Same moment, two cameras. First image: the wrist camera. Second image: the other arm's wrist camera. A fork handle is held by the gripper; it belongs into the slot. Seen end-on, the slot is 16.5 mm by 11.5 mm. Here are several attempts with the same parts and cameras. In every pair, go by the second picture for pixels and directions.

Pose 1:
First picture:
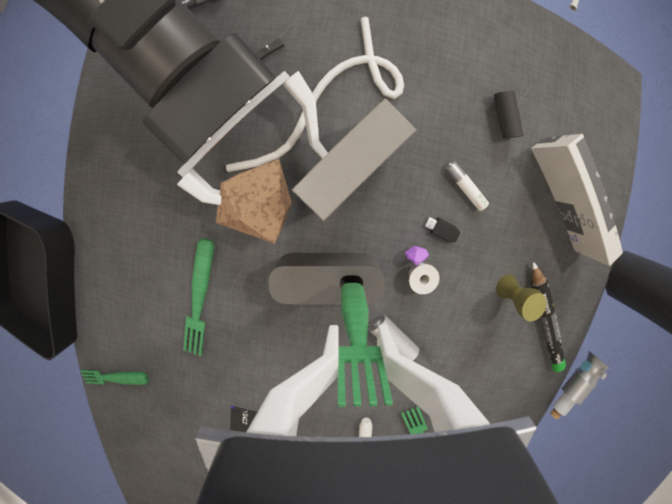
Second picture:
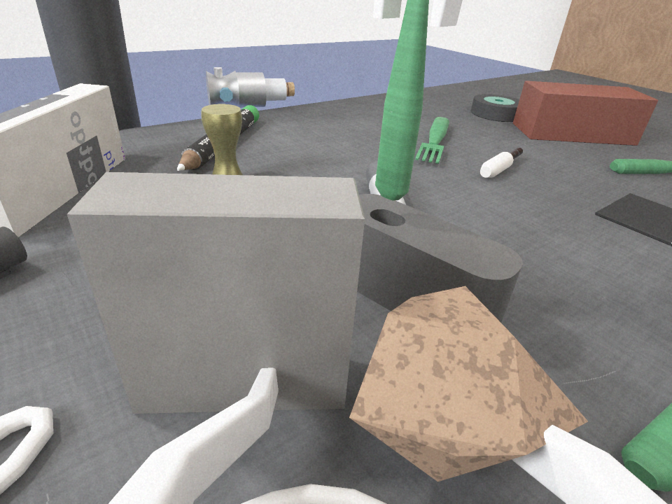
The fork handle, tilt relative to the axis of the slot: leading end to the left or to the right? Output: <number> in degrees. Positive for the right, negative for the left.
0
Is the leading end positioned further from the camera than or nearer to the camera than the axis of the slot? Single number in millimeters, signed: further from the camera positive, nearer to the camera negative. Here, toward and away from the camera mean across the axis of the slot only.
0
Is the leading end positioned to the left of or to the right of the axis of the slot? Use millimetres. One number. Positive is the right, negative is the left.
0
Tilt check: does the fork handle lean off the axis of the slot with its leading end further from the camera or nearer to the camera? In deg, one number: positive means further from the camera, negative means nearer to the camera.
0
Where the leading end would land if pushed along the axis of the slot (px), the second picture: (387, 217)

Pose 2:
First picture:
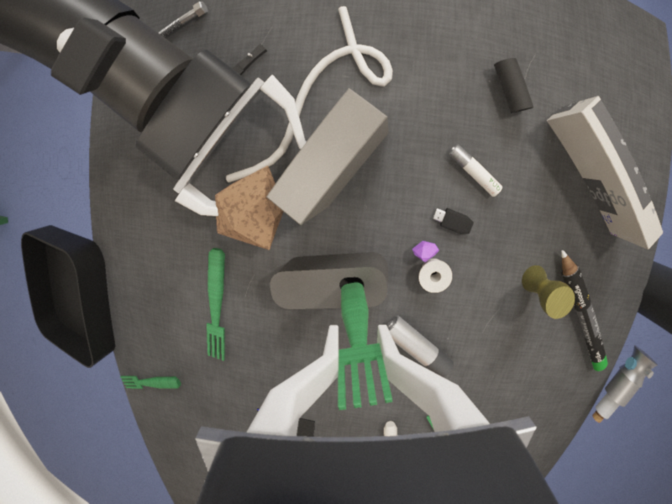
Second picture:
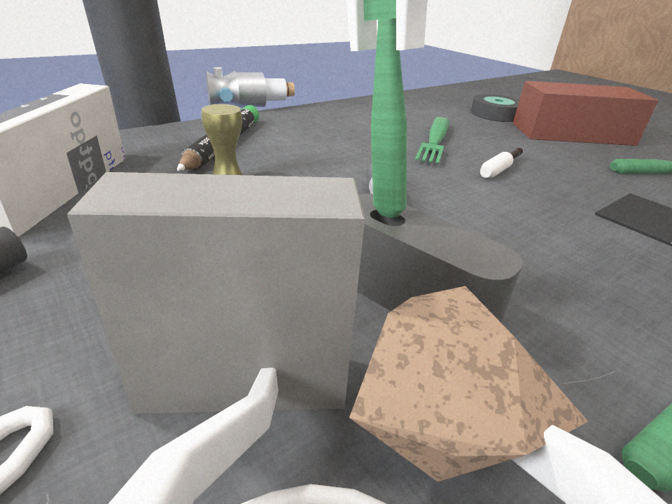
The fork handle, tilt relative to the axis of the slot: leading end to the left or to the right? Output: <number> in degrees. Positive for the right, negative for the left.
8
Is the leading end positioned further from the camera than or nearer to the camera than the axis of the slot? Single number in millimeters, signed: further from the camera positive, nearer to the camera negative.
2
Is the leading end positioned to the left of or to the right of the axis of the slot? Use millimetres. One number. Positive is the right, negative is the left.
1
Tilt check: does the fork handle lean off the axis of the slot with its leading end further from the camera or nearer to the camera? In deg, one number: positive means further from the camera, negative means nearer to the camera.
-5
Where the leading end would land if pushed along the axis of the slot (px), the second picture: (389, 215)

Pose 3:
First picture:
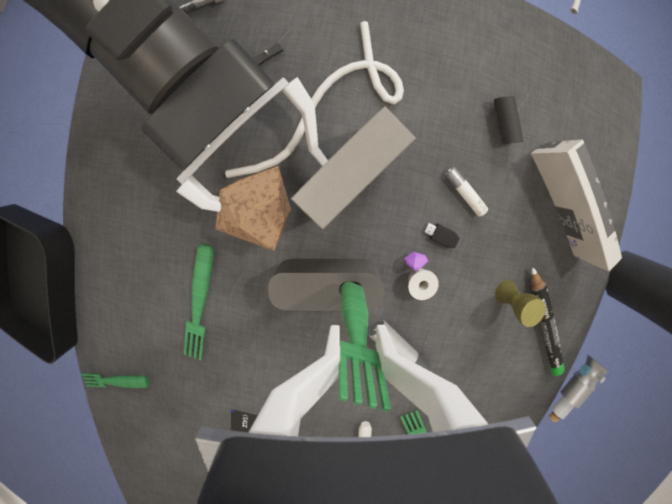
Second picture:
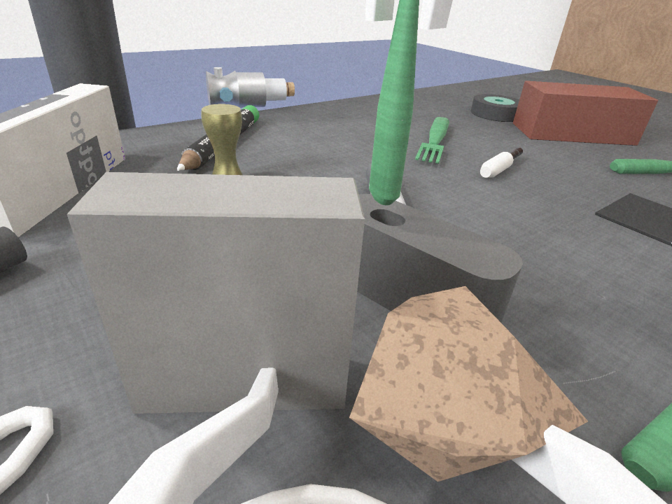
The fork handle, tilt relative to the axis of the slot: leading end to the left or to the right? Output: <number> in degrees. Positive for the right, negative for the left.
0
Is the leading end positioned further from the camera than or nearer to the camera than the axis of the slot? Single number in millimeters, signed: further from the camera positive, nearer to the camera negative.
-4
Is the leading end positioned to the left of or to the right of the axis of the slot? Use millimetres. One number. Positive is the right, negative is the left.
-3
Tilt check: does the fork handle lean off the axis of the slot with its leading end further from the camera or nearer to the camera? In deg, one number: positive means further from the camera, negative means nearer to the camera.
0
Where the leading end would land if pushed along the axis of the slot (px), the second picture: (380, 220)
